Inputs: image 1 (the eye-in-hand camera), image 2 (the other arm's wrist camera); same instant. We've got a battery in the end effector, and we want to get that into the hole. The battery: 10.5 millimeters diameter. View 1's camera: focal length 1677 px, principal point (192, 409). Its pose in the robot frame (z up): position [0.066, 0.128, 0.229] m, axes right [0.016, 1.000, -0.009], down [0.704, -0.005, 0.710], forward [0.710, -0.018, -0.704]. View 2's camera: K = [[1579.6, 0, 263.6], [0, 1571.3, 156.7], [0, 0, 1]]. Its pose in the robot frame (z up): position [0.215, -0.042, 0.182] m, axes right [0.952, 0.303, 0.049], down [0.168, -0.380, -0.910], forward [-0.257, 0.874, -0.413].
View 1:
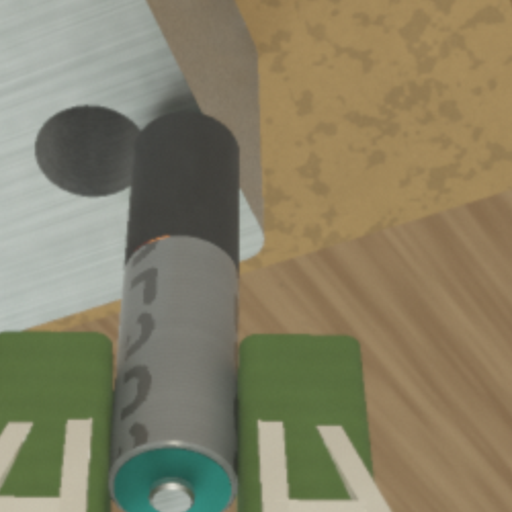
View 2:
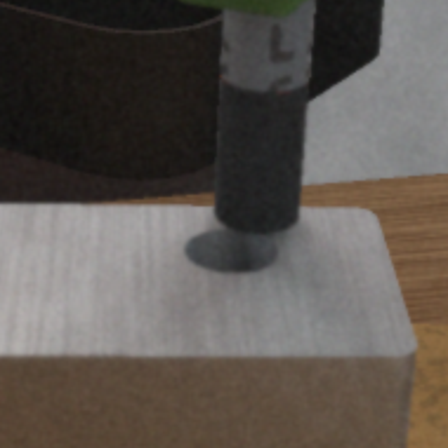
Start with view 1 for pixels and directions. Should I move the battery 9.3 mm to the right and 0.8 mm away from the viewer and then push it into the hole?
No. That move goes the wrong way. Shift the battery 9.3 mm to the left and 0.8 mm away from the viewer. Then push it straight in.
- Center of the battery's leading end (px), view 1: (186, 152)
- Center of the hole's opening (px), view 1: (91, 152)
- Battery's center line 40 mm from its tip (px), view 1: (173, 452)
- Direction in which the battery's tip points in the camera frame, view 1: [0.02, -0.72, 0.70]
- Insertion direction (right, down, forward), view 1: [0.01, -0.71, 0.70]
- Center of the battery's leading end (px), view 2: (256, 216)
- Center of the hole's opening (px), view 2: (231, 250)
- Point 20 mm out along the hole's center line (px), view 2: (239, 93)
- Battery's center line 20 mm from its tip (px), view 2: (265, 65)
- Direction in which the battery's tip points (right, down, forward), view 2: [-0.05, 0.90, 0.43]
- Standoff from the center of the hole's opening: 0.2 mm
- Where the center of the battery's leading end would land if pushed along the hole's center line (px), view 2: (256, 217)
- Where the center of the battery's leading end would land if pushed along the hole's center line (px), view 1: (186, 151)
